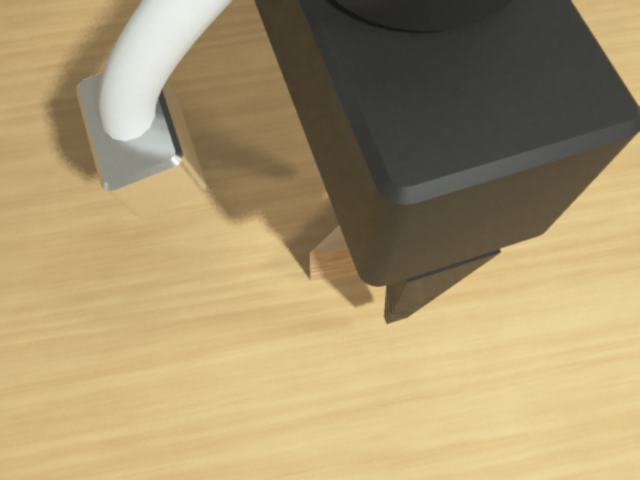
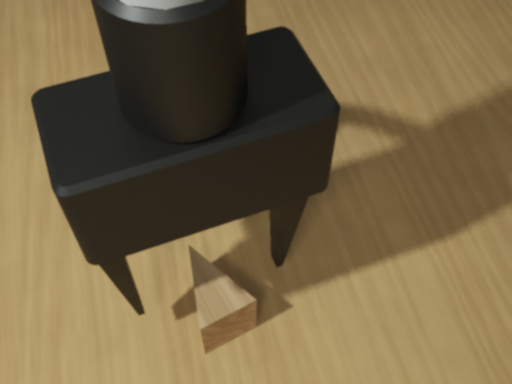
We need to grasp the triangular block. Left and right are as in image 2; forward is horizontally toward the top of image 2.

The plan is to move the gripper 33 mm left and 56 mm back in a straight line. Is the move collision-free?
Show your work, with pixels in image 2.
Path of the gripper's tip: (210, 284) to (150, 370)
Height above the table: 34 mm to 34 mm
After 29 mm, a finger hits the triangular block at (254, 299).
Answer: No.
